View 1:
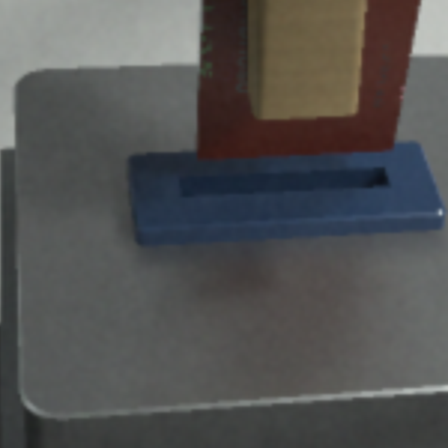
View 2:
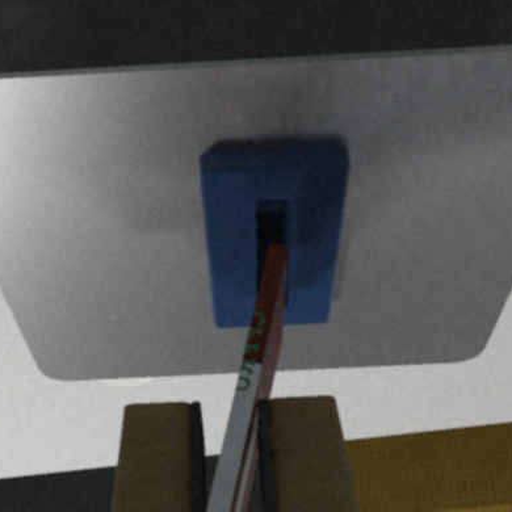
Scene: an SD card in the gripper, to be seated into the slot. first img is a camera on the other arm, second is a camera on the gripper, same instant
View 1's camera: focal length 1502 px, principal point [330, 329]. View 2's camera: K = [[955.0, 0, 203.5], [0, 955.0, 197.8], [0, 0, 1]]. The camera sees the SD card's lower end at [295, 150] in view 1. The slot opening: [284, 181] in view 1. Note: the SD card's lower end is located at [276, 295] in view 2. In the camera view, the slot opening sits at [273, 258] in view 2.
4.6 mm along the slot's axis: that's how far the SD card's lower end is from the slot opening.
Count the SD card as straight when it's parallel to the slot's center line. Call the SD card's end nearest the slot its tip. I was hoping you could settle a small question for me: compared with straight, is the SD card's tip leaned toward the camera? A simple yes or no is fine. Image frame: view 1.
No
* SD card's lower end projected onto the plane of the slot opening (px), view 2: [273, 262]
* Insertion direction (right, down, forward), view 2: [-0.03, -0.83, 0.56]
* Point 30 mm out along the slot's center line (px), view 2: [293, 505]
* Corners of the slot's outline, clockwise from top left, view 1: [178, 177], [384, 167], [391, 186], [181, 197]
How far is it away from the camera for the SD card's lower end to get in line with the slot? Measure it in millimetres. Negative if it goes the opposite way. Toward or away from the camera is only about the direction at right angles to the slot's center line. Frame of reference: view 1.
-0.3
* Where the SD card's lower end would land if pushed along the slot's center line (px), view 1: [293, 181]
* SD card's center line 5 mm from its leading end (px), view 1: [297, 122]
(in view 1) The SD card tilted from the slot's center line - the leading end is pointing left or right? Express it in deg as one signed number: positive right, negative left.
-2
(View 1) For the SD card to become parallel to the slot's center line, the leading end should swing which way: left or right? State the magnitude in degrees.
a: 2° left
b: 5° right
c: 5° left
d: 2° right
d
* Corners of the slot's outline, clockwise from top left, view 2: [256, 200], [293, 198], [287, 306], [256, 308]
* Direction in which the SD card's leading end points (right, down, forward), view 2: [0.23, -0.81, 0.54]
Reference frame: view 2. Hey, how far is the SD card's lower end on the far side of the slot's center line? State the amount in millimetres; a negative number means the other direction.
+1.1
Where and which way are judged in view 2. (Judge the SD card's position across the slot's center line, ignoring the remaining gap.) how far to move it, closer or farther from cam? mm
closer, 1.1 mm
